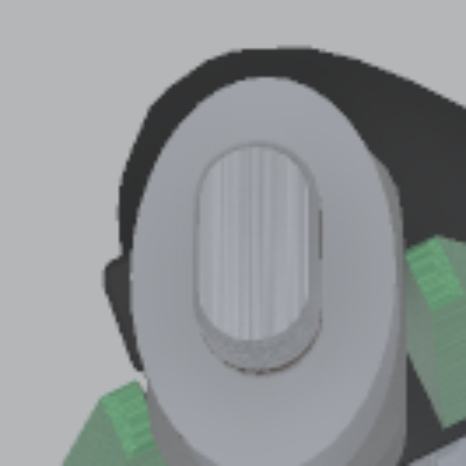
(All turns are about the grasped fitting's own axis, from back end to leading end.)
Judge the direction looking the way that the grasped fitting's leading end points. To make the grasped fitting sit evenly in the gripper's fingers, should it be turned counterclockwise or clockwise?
clockwise
